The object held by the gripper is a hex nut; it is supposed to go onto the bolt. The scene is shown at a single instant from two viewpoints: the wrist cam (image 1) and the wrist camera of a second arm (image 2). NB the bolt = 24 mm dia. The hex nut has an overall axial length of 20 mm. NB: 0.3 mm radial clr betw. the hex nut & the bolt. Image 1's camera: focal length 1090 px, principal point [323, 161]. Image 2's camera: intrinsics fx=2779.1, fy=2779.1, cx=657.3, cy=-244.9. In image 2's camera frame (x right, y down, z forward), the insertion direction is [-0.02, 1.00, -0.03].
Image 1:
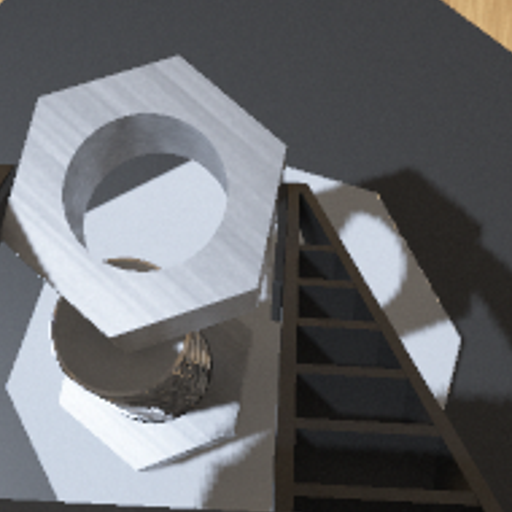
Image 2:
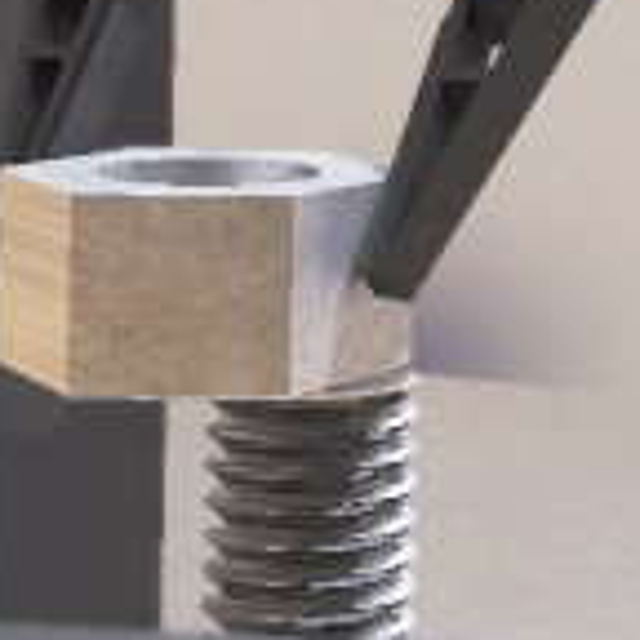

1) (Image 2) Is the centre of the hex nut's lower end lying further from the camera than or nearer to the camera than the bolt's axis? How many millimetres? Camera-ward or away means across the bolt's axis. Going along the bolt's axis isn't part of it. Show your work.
Leading end at [201, 362], bolt at [313, 366]
Gap along the axis ≈ 2.9 mm
Pushed straight on, it lands at [201, 390]
Its miss has a component of 23.1 px nearer to the camera
Scale that way ≈ 1.81 px/mm
Offset = 23.1 / 1.81 = 12.8 mm
Answer: Nearer, 12.8 mm
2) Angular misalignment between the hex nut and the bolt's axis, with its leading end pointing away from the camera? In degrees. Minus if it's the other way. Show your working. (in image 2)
If it were straight, the hex nut would be seen about 79° from end-on
It's seen about 79° from end-on
Its top leans 79 - 79 = 0°
Answer: 0
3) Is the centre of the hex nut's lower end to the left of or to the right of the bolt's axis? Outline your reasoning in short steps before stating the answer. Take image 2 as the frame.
Leading end at [201, 362], bolt at [313, 366]
Gap along the axis ≈ 2.9 mm
Pushed straight on, it lands at [201, 390]
Its miss has a component of 111.8 px to the left
Scale that way ≈ 9.23 px/mm
Offset = 111.8 / 9.23 = 12.1 mm
Answer: Left
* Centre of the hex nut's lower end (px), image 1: [158, 222]
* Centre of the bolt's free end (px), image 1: [121, 325]
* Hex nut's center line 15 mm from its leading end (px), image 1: [149, 200]
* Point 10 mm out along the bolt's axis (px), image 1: [113, 315]
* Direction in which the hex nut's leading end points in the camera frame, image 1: [-0.05, 0.29, 0.96]
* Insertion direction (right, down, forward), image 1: [-0.05, 0.29, 0.96]
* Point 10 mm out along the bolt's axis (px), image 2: [315, 276]
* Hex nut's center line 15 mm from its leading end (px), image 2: [205, 222]
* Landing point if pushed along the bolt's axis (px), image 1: [159, 227]
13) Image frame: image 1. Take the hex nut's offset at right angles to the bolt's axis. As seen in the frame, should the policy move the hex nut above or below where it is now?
Below
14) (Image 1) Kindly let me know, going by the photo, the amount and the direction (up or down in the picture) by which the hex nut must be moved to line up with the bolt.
Down, 16.7 mm
